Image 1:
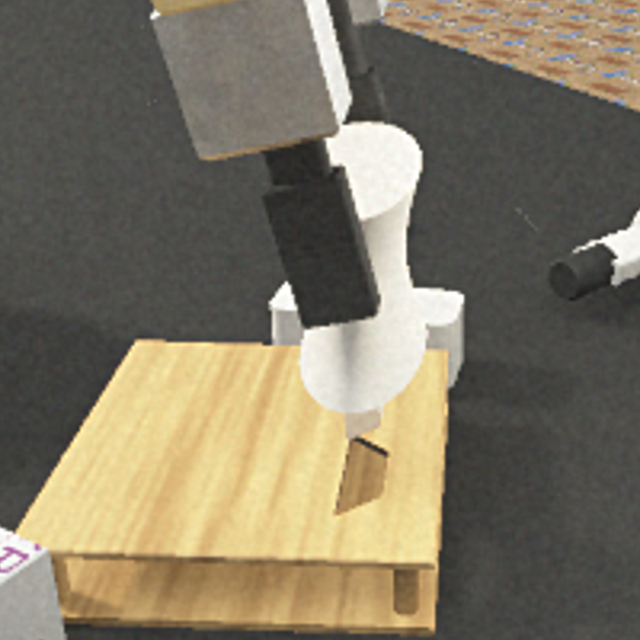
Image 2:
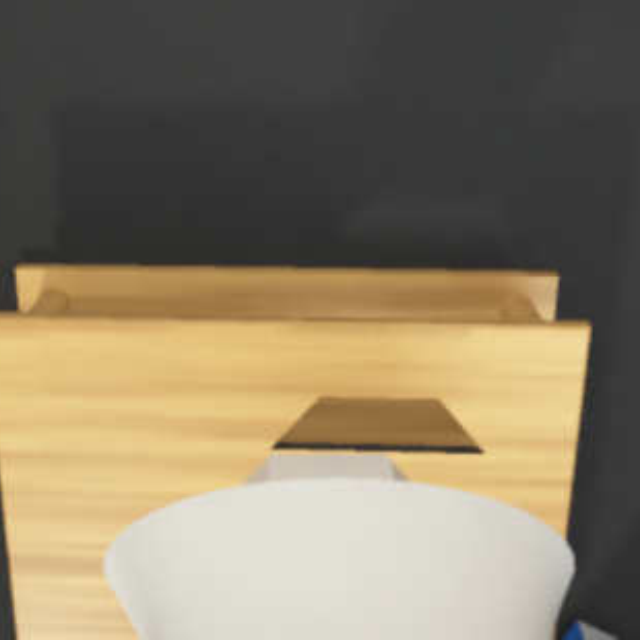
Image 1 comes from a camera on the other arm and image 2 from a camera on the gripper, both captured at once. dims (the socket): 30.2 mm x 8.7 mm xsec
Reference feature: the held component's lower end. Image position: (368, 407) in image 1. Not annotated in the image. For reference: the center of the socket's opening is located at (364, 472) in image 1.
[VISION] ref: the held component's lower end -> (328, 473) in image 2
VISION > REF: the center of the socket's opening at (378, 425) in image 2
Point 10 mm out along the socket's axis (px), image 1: (363, 430)
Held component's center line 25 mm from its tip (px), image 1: (361, 297)
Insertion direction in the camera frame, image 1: [-0.03, 0.89, 0.46]
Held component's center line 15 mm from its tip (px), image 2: (337, 565)
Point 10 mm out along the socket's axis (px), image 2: (385, 471)
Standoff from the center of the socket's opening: 11.0 mm
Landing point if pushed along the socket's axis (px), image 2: (325, 422)
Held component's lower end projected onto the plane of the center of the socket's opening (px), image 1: (369, 452)

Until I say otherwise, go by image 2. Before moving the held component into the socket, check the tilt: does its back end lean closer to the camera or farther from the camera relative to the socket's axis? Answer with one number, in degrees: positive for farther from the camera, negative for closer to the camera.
2

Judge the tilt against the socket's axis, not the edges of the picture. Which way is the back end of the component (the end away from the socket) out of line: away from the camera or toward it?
Away from the camera

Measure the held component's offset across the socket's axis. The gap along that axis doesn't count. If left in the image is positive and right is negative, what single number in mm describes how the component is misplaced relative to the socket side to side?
+7.2 mm

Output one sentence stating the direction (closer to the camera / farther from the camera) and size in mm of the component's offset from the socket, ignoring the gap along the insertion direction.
The component is 1.2 mm closer to the camera.

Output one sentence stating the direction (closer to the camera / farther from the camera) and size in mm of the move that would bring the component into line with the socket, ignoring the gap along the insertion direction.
Move it 1.2 mm farther from the camera.

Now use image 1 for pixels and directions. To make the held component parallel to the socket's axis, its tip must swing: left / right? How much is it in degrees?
2° left

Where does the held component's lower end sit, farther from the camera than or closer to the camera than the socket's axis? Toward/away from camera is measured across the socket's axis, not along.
Farther

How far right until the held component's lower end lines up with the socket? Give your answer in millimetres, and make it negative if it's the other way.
-1.1

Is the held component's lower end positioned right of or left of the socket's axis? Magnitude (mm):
1.1 mm right
